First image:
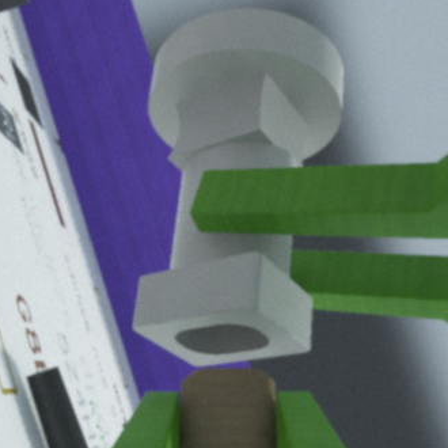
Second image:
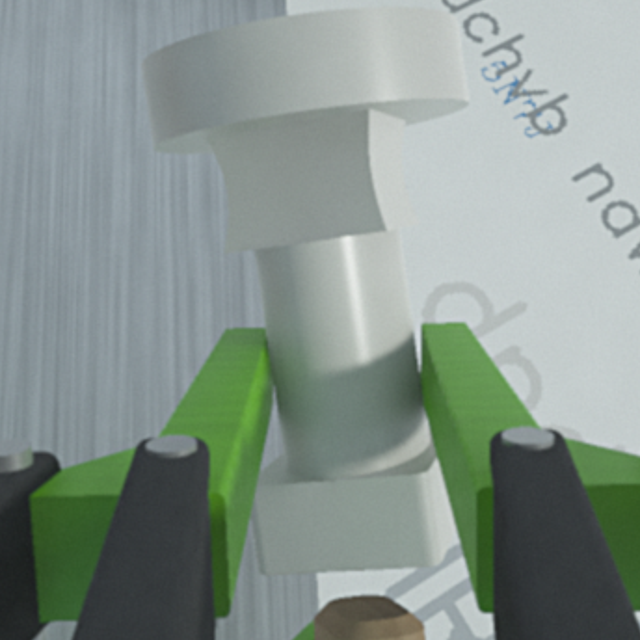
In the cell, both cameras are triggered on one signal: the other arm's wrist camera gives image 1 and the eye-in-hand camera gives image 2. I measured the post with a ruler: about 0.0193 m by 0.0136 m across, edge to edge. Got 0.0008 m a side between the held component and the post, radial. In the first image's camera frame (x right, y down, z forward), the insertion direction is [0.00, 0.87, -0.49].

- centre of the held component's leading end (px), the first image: (221, 340)
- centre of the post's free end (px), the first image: (227, 378)
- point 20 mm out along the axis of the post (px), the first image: (227, 296)
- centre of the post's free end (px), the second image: (366, 607)
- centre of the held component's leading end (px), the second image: (370, 534)
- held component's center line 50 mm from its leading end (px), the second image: (321, 194)
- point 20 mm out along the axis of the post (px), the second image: (358, 465)
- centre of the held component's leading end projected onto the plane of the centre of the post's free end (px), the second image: (374, 603)
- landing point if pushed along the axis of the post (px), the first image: (221, 381)
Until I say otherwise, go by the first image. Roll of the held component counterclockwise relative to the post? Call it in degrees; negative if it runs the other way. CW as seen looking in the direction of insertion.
-32
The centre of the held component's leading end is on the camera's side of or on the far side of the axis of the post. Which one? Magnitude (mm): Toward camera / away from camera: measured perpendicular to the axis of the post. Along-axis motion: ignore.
far side, 1.7 mm
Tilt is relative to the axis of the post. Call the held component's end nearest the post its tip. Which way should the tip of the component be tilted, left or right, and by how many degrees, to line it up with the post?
Right, 5 degrees
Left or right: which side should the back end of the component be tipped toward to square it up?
Left
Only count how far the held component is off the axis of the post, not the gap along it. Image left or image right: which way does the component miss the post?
Image left
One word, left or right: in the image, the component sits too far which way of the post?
left
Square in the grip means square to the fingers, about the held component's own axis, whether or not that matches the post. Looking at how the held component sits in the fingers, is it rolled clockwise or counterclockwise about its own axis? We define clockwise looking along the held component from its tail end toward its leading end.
clockwise
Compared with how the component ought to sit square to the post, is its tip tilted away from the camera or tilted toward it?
Away from the camera
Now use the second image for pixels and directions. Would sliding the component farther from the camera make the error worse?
Yes
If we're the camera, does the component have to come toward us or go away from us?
toward us
